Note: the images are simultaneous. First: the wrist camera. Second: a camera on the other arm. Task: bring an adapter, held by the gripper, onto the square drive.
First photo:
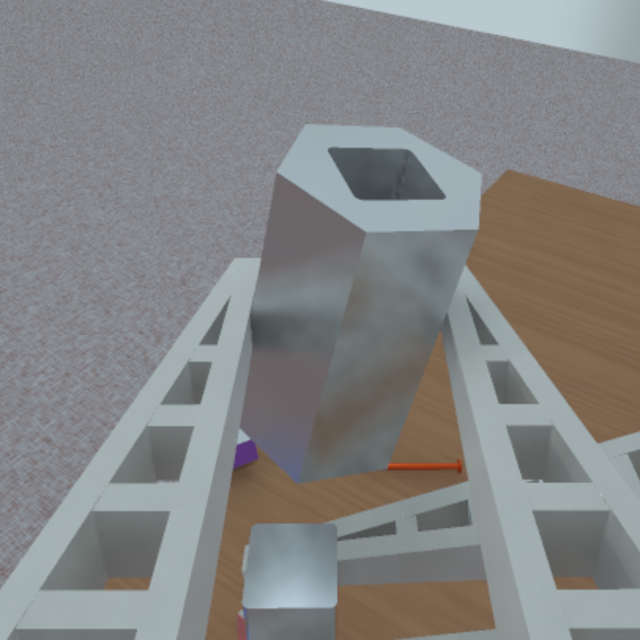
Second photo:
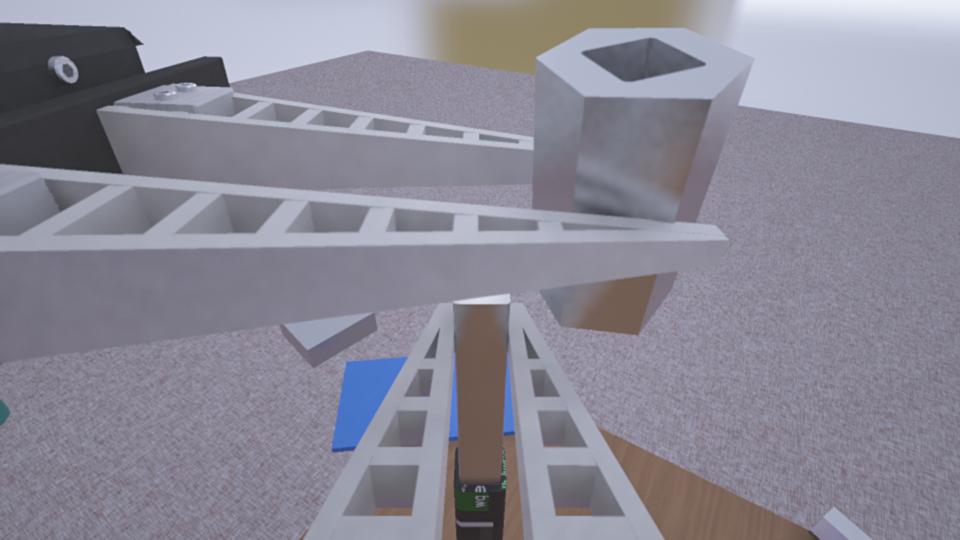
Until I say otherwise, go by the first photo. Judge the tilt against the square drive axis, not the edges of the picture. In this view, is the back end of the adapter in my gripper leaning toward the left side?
No

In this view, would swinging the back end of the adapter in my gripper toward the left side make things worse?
No

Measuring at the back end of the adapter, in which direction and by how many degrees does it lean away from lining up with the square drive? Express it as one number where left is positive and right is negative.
-11.3°

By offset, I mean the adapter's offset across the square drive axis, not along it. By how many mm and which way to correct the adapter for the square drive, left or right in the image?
5 mm left

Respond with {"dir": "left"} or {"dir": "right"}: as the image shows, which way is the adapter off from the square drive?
{"dir": "right"}

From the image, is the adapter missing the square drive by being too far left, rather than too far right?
No

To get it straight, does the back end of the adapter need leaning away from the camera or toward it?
Away from the camera

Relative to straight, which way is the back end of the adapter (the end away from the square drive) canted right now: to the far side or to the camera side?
Camera side

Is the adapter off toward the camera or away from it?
away

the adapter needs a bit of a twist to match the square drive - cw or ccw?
cw

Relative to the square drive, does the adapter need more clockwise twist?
Yes.
